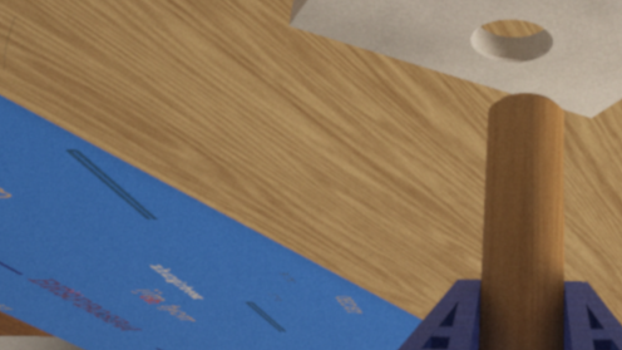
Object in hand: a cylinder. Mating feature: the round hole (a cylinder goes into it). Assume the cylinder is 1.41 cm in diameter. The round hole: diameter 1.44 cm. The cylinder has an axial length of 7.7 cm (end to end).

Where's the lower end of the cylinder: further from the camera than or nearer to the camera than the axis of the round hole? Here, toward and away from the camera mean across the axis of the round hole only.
Further
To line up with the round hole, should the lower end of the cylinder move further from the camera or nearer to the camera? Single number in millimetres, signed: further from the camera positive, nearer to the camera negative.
-5
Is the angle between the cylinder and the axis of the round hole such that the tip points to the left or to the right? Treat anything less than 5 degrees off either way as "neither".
neither
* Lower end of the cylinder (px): (526, 107)
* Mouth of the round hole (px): (512, 41)
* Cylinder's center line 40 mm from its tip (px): (521, 322)
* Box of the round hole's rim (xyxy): [473, 21, 550, 61]
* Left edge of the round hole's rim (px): (473, 40)
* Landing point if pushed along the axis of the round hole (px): (527, 55)
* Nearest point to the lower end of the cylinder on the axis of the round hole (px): (510, 93)
